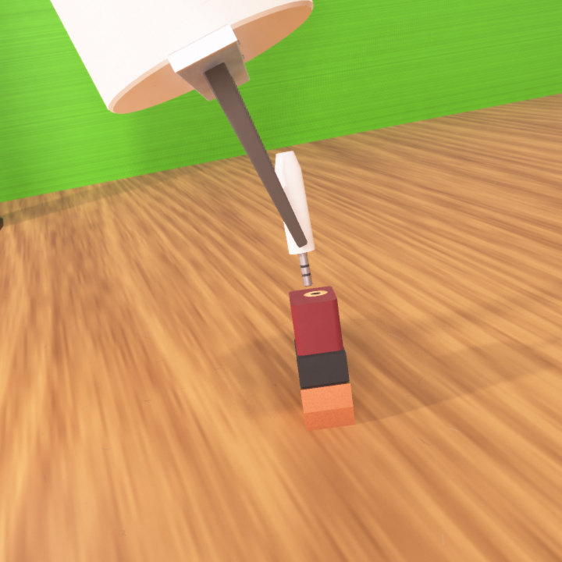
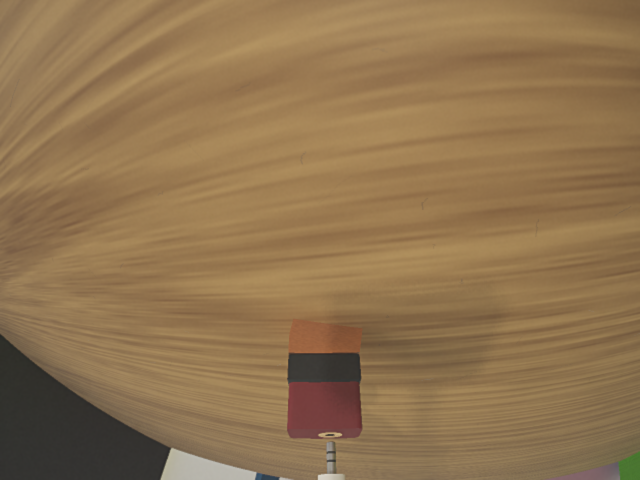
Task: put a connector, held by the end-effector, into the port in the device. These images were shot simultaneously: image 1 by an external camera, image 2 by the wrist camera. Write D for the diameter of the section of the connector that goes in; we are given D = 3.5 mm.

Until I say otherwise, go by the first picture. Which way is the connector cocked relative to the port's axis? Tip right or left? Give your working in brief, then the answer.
Tip at (308, 285)
50 mm back along its center line: (285, 159)
If it were straight, that would be at (291, 158)
The difference has a component of 5.4 px left
At about 2.62 px/mm, that's 5.4 / 2.62 = 2.1 mm
Its rear end leans asin(2.1 / 50) = 2° that way, so its tip points right
=> Right
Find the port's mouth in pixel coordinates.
(315, 293)
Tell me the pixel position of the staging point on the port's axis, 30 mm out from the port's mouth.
(305, 218)
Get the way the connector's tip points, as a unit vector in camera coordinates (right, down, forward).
[0.18, 0.97, 0.17]
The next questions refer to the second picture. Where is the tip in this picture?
(331, 441)
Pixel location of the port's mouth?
(330, 435)
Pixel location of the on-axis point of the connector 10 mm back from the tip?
(331, 465)
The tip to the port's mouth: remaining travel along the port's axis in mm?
3.4 mm
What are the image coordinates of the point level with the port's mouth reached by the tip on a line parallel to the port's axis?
(330, 433)
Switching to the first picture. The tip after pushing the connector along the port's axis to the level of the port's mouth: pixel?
(309, 294)
